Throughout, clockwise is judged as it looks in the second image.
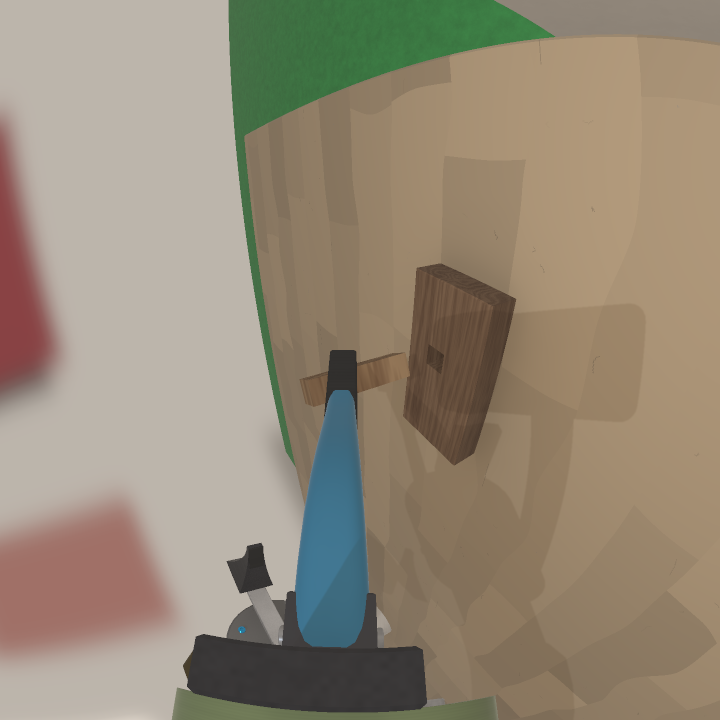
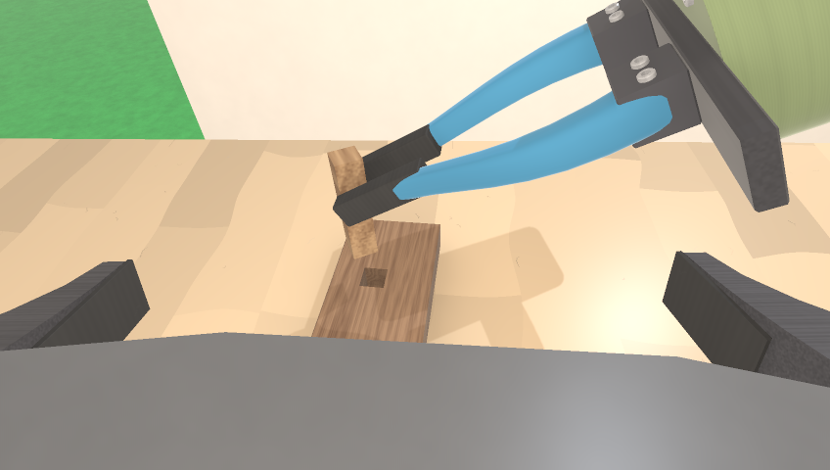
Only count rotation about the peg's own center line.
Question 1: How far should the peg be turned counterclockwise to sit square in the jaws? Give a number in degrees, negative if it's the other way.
-31

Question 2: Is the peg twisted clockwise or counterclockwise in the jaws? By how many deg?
Counterclockwise, 31°
